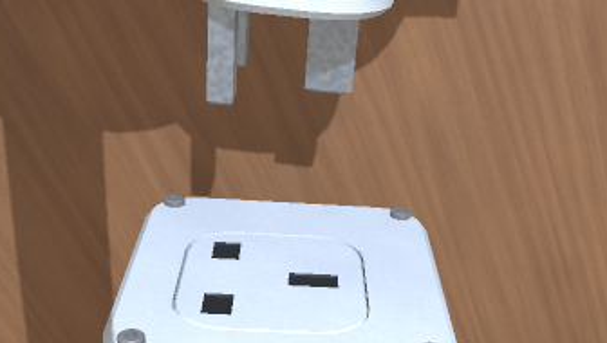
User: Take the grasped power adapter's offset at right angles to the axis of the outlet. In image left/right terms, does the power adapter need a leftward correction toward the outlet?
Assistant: Yes
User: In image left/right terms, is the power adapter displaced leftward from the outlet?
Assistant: No
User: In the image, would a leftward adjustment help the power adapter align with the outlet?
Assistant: Yes
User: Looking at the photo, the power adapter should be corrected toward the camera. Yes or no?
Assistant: Yes
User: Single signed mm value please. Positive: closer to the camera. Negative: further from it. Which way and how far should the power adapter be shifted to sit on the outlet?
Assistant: 6
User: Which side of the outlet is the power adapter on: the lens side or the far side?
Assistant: the far side
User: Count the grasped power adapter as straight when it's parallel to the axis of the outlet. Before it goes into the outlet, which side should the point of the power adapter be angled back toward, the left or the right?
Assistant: It should be angled back toward the right.
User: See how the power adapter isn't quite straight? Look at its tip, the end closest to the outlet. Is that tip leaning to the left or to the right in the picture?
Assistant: Left
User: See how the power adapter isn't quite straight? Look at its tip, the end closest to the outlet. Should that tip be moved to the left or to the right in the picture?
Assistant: Right
